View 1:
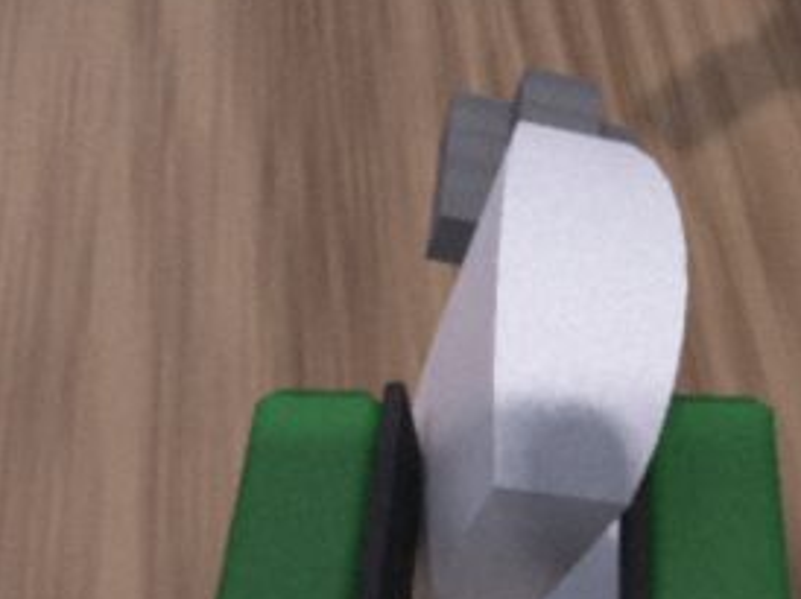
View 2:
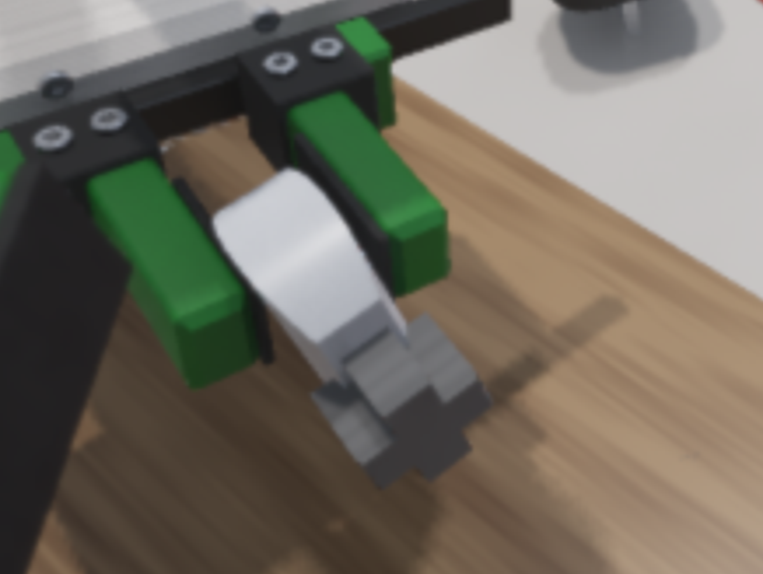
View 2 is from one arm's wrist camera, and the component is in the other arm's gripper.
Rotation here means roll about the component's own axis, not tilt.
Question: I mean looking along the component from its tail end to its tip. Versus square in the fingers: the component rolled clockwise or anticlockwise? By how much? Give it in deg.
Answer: clockwise, 17 degrees
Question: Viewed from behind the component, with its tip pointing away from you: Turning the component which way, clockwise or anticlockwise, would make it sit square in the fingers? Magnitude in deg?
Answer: anticlockwise, 17 degrees
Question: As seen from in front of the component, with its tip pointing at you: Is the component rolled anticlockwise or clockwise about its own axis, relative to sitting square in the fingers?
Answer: anticlockwise
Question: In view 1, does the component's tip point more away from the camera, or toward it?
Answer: away
